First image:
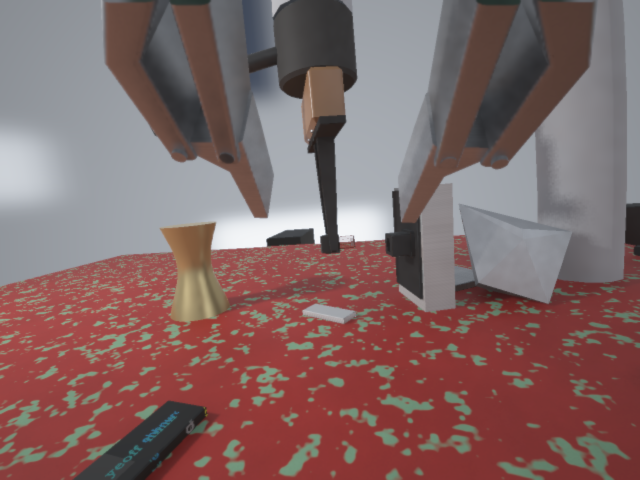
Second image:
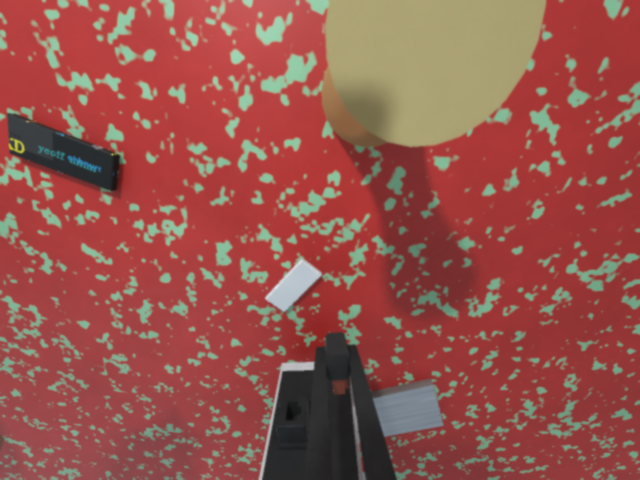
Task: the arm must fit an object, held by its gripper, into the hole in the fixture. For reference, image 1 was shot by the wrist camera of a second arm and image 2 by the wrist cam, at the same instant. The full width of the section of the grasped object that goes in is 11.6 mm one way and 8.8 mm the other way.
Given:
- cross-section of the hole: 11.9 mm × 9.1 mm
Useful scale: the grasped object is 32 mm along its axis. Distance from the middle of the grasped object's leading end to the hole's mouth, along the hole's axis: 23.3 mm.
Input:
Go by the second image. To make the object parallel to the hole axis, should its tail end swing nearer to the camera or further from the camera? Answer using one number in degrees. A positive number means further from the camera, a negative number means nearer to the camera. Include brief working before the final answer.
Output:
If it were straight, the object would be seen about 38° from end-on
It's seen about 38° from end-on
Its tail end leans 38 - 38 = 0°
Answer: 0
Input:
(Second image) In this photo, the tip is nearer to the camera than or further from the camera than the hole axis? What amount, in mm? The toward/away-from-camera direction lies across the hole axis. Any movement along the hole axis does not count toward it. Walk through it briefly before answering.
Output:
The second image: tip at (338, 385), hole at (292, 410)
The first image: tip at (354, 241), hole at (388, 244)
Let g be the gap along the axis, d the offset away from the second image's camera, and s the offset to the right in the second image
s ≈ 29.6 mm
In the second image it looks 5.3 mm out along the axis: 0.57 g + 0.81 d - 0.11 s = 5.3
In the first image it looks 31.4 mm out along the axis: 0.95 g + 0.01 d + 0.32 s = 31.4
Solving: g = 23.1 mm, d = -5.7 mm
Answer: Nearer, 5.7 mm
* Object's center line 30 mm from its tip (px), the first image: (323, 244)
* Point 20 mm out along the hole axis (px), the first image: (366, 247)
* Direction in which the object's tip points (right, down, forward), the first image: [0.99, -0.10, 0.11]
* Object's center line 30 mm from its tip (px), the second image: (336, 345)
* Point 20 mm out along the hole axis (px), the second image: (288, 388)
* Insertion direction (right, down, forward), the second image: [0.07, 0.93, 0.37]
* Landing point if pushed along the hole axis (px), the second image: (339, 411)
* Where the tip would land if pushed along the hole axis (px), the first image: (377, 238)
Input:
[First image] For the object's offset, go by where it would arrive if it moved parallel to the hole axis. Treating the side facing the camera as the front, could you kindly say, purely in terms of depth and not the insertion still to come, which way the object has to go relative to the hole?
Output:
Toward the front
